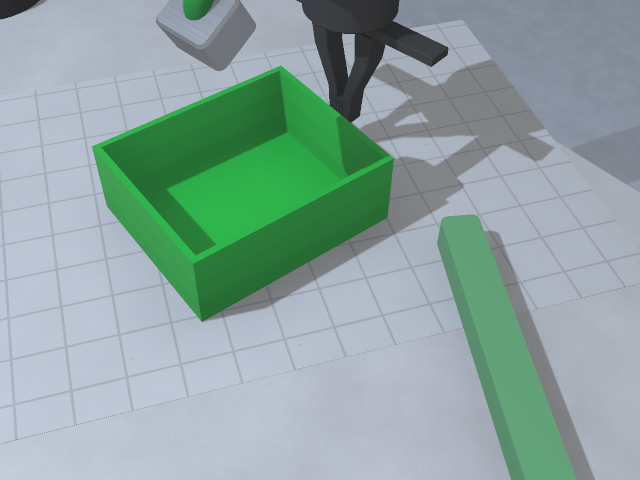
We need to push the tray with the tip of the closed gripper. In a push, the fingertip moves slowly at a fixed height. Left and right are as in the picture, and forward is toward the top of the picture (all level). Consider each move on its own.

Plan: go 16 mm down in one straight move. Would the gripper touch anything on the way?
No.

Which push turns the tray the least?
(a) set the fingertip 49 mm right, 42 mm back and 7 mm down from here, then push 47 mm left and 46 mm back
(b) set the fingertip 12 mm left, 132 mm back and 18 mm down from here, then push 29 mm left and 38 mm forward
(b)

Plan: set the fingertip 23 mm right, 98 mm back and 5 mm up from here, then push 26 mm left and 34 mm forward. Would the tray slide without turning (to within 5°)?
No

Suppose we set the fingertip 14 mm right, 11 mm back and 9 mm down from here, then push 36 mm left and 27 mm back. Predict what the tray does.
It slides along with almost no turn.

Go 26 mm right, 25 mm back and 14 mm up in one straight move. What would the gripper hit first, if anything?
Nothing

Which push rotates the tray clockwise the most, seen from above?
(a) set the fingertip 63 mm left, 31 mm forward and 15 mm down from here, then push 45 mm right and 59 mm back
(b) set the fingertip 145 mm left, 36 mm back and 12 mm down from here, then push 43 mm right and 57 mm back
(a)

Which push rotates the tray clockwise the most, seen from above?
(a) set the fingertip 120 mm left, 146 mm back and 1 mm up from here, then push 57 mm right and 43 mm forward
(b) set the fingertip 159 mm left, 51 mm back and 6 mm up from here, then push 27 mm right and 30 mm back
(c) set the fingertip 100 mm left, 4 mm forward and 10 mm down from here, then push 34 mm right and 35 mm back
(c)
